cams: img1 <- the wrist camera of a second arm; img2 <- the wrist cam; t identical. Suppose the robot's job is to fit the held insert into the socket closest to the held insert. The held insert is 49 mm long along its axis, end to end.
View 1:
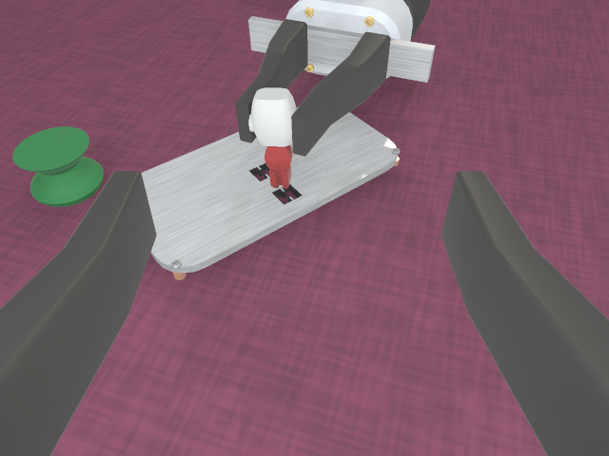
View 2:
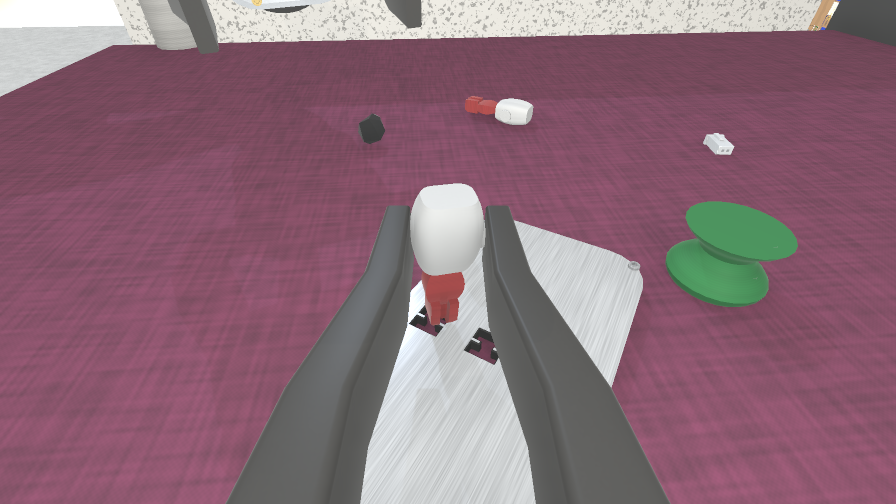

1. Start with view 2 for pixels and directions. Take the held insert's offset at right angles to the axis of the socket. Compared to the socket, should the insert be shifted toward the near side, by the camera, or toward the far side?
Toward the far side, 2 mm.
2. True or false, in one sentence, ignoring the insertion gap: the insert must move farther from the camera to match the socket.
True, it must move farther from the camera.
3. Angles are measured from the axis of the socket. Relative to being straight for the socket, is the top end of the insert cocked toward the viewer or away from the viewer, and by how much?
Toward the viewer, 3°
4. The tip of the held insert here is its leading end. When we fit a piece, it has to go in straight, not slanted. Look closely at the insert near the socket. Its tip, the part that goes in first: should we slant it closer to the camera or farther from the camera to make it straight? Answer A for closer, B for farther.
A
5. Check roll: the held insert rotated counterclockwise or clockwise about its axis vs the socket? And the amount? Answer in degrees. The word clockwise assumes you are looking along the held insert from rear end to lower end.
clockwise, 44°
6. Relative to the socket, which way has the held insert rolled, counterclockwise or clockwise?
clockwise
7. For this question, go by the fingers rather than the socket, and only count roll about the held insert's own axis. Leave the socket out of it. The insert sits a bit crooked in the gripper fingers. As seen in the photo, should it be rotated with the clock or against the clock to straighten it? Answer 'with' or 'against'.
with
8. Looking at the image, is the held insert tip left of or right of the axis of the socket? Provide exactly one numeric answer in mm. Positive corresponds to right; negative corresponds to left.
3
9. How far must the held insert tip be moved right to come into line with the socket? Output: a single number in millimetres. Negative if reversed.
-3
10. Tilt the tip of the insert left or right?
Right
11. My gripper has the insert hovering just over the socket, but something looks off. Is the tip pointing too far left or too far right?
Too far left.
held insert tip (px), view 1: (281, 184)
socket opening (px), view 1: (286, 194)
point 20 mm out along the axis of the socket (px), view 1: (285, 162)
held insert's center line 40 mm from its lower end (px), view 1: (273, 112)
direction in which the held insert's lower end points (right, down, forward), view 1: [0.06, 0.73, 0.68]
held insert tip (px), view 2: (440, 315)
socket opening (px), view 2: (430, 319)
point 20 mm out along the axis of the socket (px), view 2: (429, 277)
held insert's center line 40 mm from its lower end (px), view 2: (447, 222)
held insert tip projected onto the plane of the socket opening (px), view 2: (440, 323)
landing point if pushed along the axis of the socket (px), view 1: (282, 189)
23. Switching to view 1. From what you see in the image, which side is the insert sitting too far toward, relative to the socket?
The left
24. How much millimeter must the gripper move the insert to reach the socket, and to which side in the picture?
2 mm to the right
